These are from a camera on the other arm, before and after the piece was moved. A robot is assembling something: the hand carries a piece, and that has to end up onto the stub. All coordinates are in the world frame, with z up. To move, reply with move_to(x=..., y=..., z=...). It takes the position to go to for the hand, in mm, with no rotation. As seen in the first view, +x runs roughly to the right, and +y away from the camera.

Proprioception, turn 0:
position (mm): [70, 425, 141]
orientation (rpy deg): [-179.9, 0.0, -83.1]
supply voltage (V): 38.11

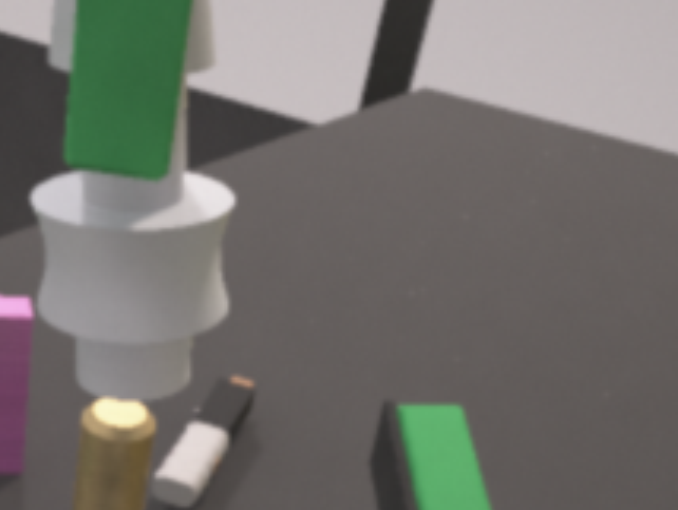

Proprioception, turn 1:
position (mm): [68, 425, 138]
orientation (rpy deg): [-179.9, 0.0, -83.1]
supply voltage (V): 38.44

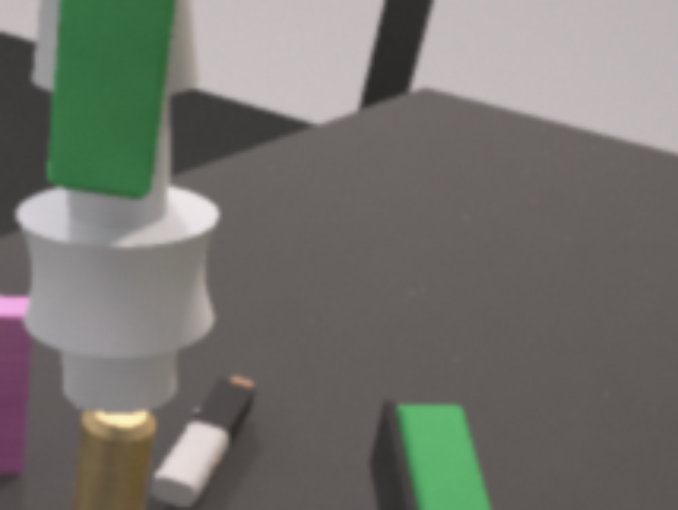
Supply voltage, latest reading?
38.44 V

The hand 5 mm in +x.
move_to(x=73, y=425, z=138)

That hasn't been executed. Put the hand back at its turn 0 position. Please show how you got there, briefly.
Now at [68, 425, 138]
Move by [2, 0, 3]
x: 68 + 2 = 70
y: 425 + 0 = 425
z: 138 + 3 = 141
=> move_to(x=70, y=425, z=141)
